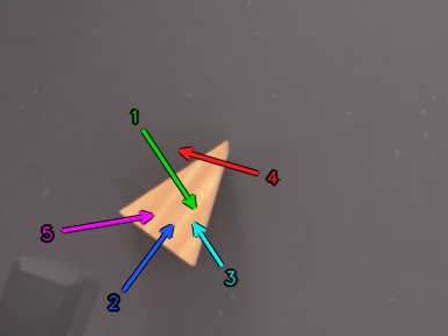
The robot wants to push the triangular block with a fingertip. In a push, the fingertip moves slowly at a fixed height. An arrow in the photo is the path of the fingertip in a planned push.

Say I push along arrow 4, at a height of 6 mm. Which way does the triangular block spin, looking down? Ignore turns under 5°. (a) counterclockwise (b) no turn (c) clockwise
a
